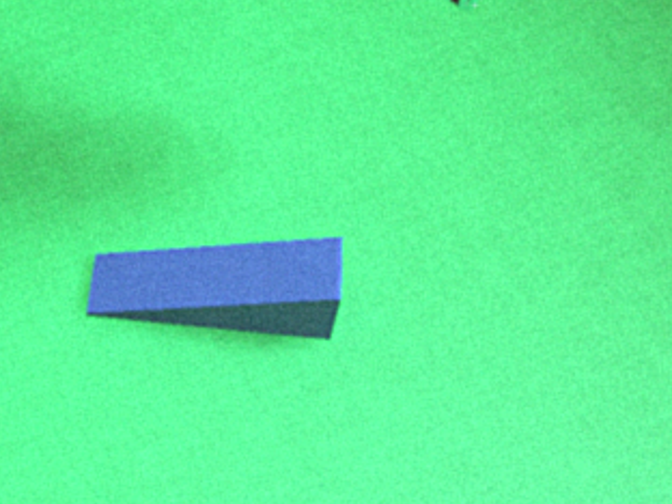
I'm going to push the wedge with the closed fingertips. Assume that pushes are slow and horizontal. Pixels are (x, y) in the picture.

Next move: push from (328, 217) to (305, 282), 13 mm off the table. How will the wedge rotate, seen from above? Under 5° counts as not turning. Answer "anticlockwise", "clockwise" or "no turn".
clockwise

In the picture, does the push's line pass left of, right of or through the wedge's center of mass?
Right of it

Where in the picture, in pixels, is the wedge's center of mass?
(246, 287)

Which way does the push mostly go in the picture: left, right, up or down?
down
